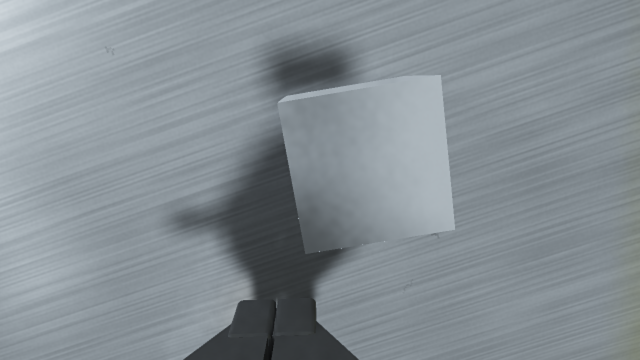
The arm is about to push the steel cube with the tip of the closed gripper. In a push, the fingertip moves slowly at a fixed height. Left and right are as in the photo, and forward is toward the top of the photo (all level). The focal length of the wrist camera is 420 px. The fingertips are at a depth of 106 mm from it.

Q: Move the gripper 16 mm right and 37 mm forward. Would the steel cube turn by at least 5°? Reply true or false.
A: true

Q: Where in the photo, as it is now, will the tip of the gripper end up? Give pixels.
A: (343, 180)

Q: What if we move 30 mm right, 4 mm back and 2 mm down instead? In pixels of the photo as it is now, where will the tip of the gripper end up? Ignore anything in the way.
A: (392, 331)
